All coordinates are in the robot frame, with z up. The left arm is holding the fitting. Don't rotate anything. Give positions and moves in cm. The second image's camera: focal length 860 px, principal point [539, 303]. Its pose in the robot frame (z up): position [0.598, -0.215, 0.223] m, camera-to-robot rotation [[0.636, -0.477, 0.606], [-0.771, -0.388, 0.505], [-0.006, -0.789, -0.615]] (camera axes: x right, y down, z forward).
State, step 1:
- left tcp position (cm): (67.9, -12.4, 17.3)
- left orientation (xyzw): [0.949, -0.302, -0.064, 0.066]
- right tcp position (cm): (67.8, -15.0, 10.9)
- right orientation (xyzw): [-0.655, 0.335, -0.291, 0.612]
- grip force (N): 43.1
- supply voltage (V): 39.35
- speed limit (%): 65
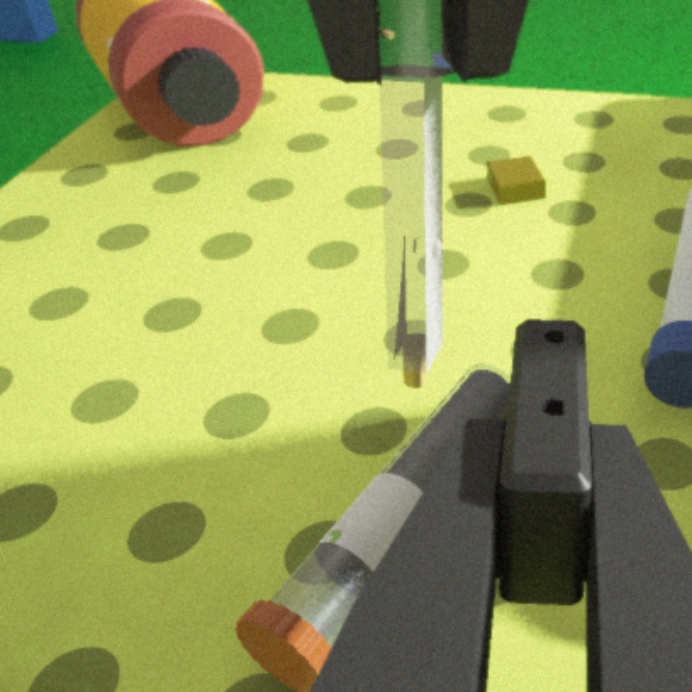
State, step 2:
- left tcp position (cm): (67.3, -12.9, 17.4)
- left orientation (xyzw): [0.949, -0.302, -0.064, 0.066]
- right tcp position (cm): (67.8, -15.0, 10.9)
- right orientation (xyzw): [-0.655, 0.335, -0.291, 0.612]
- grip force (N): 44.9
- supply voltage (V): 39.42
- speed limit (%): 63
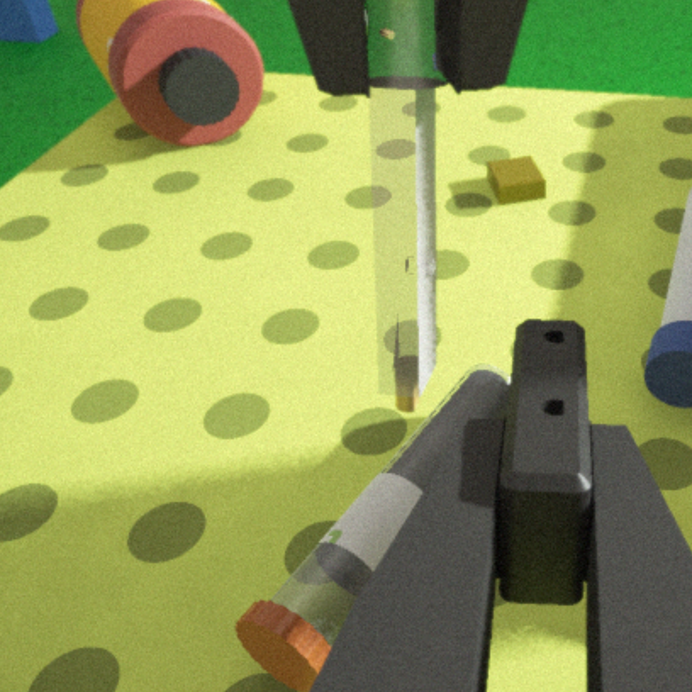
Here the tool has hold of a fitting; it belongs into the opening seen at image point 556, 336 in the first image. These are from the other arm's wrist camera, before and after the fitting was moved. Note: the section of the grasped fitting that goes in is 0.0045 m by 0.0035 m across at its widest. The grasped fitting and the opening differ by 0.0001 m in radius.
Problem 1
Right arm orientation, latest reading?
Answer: [-0.655, 0.335, -0.291, 0.612]
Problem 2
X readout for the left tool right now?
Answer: 67.3
